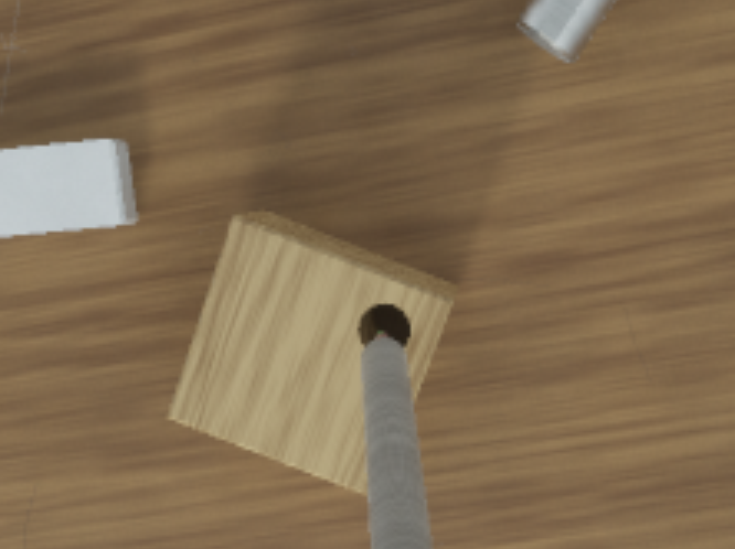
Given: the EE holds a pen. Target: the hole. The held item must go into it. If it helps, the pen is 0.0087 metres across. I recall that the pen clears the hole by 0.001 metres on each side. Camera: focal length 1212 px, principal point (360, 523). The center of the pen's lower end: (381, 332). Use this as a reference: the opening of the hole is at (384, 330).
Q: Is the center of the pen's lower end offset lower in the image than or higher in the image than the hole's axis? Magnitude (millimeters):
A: 0 mm

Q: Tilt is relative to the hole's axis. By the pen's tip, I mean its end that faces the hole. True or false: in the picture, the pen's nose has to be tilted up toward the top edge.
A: False

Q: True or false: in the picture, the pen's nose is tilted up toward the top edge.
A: True

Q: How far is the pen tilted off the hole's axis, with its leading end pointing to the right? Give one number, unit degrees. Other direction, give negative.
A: -7

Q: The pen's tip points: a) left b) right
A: a
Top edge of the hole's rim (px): (384, 303)
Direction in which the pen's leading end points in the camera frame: [-0.02, -0.53, 0.85]
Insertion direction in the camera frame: [0.11, -0.27, 0.96]
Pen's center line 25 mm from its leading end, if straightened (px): (367, 349)
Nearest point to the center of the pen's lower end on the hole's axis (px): (381, 334)
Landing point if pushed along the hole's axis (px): (384, 328)
